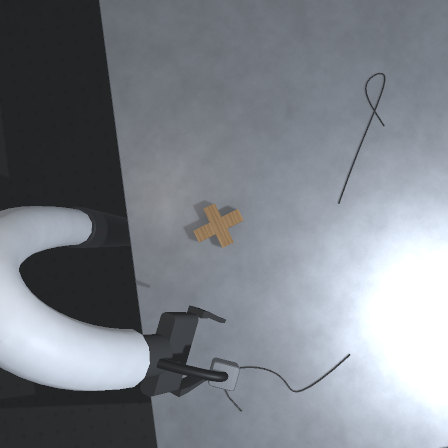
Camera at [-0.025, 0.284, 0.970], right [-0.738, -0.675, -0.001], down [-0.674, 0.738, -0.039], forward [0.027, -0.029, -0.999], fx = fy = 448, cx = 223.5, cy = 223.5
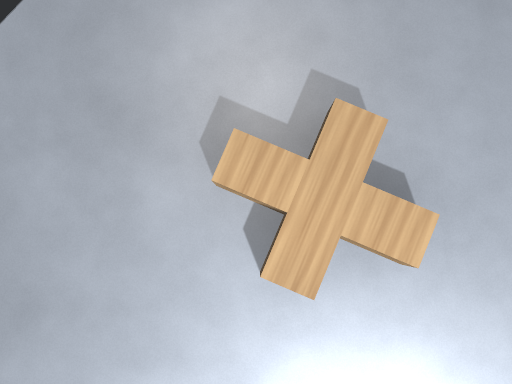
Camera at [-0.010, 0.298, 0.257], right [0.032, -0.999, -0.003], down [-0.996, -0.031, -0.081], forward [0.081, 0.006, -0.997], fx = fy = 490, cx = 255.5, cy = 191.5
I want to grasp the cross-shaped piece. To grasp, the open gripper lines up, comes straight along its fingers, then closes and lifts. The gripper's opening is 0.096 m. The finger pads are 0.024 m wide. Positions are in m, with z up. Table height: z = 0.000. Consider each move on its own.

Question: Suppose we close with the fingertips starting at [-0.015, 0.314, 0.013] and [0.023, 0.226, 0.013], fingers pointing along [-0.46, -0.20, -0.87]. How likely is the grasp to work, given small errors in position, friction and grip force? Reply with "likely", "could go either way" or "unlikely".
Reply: likely

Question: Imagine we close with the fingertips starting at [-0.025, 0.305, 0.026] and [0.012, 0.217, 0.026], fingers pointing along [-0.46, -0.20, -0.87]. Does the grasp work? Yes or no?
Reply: No

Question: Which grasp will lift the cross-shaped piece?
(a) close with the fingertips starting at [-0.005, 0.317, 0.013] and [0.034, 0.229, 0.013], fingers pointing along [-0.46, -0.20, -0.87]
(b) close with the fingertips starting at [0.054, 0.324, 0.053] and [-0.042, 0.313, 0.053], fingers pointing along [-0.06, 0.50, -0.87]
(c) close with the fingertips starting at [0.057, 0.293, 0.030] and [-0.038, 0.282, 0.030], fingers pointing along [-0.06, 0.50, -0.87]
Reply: (a)

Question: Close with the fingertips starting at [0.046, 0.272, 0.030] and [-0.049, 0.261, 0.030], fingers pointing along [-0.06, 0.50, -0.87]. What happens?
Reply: A finger hits the cross-shaped piece on the way in.

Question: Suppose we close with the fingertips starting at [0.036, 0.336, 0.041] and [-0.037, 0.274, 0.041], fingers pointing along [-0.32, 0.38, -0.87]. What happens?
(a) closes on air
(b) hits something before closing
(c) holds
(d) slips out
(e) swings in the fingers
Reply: a

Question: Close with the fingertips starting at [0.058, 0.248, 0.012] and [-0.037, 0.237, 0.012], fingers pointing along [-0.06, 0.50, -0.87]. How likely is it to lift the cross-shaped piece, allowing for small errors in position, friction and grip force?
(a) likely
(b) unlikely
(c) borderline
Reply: c

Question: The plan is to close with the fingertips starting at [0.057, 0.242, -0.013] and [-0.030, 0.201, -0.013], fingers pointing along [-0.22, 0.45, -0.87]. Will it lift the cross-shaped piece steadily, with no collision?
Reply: No.
